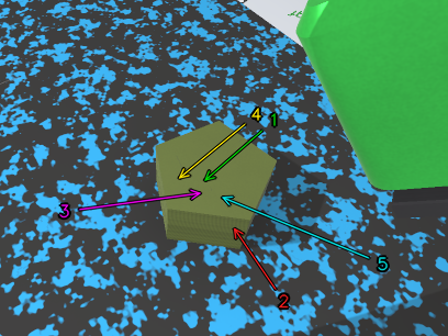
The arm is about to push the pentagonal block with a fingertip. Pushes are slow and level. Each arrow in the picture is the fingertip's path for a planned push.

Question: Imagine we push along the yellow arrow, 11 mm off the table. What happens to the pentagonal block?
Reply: It slides, and turns counterclockwise by about 50° (seen from above).
